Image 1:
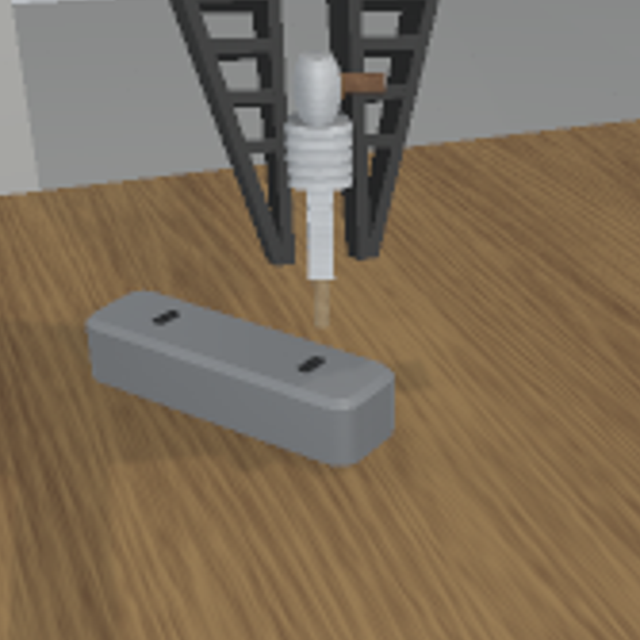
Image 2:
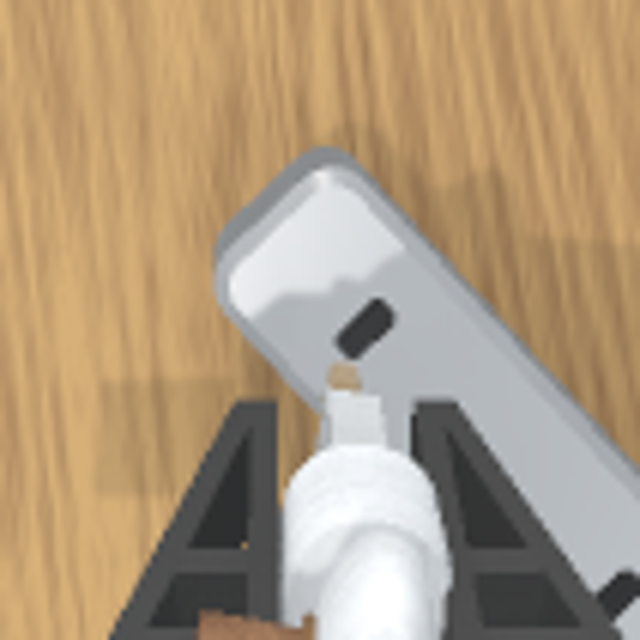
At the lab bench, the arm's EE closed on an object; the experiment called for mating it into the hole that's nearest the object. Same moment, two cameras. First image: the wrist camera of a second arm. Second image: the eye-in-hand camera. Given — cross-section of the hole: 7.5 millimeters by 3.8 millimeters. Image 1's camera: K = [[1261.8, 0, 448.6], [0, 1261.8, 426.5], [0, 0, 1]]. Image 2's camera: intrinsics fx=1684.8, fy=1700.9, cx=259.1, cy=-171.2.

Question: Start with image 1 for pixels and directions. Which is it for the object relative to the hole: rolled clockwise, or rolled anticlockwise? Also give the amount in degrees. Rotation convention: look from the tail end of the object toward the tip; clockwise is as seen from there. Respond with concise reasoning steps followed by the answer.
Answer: Across its tip, its midline runs from [314, 321] to [329, 321]
Matched to the hole, that would run from [315, 320] to [328, 323]
So it's rolled about 37° anticlockwise
=> 37° anticlockwise
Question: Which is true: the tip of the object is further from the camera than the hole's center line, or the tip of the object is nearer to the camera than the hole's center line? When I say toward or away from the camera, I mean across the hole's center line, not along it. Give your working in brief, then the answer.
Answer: Image 1: tip at [322, 321], hole at [311, 364]
Image 2: tip at [339, 393], hole at [365, 329]
Let g be the gap along the axis, d the offset away from image 1's camera, and s the offset to the right in image 1
s ≈ 2.6 mm
In image 1 it looks 9.3 mm out along the axis: 0.88 g + 0.48 d = 9.3
In image 2 it looks 5.4 mm out along the axis: 0.28 g + 0.84 d - 0.46 s = 5.4
Solving: g = 7.7 mm, d = 5.3 mm
=> Further
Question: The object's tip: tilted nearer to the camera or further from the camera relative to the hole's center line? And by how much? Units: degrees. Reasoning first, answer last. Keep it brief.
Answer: If it were straight, the object would be seen about 63° from end-on
It's seen about 69° from end-on
Its tail end leans 69 - 63 = 6° further from the camera, so its tip points nearer to the camera
=> 6° nearer
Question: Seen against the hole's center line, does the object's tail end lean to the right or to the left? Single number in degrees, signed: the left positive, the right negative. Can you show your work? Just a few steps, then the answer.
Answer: Tip at [322, 321]
50 mm back along its center line: [317, 88]
If it were straight, that would be at [315, 95]
The difference has a component of 2.0 px to the right
At about 5.03 px/mm, that's 2.0 / 5.03 = 0.4 mm
Its tail end leans asin(0.4 / 50) = 0° that way
=> 0
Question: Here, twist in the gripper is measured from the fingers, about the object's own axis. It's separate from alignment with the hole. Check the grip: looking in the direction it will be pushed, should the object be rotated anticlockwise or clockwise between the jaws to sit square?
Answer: It should be rotated anticlockwise between the jaws.
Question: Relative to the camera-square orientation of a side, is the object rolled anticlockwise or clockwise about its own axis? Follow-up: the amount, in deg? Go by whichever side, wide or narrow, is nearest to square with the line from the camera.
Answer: Hard to tell from this view: somewhere between 27° clockwise and 28° anticlockwise. I'd look again from closer, or from another side.
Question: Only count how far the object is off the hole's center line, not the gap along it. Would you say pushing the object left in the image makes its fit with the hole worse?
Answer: No
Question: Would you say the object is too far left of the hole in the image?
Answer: No
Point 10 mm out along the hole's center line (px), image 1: [310, 323]
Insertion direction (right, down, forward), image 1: [-0.03, 0.85, 0.52]
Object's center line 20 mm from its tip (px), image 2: [349, 480]
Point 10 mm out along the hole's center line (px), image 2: [373, 355]
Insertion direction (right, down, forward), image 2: [-0.03, 0.02, 1.00]
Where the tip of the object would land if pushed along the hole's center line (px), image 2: [334, 371]
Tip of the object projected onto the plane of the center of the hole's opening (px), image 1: [322, 353]
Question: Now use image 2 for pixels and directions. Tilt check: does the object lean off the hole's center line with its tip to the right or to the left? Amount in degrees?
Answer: 3° right
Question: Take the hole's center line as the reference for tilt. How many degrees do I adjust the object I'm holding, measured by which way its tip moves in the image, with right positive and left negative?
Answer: -3°
